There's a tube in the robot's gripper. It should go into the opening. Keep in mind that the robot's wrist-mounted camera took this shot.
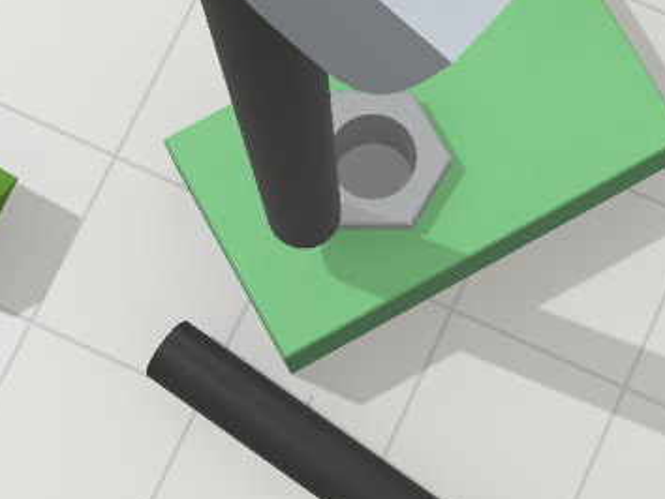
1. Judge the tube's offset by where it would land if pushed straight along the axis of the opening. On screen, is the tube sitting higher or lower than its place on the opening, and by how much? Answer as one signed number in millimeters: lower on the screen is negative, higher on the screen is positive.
-10.7 mm

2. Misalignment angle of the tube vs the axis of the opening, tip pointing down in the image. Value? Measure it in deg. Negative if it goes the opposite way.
0

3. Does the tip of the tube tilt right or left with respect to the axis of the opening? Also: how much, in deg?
0 deg

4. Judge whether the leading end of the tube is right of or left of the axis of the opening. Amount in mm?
10.1 mm left

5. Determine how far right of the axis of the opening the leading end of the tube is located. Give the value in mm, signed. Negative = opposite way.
-10.1

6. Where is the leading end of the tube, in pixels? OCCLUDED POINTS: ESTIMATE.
(304, 212)

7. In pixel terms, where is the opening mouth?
(372, 156)

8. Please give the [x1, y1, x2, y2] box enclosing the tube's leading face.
[267, 176, 341, 248]

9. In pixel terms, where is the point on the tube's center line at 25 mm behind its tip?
(295, 168)

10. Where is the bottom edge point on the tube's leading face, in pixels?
(303, 248)

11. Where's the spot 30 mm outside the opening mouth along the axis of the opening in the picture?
(372, 96)

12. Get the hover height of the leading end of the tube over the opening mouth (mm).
7.9

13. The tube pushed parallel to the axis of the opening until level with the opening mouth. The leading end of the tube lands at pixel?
(306, 224)

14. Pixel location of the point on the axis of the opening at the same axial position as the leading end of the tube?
(372, 142)

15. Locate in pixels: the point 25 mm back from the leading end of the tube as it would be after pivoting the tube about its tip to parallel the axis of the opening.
(295, 168)
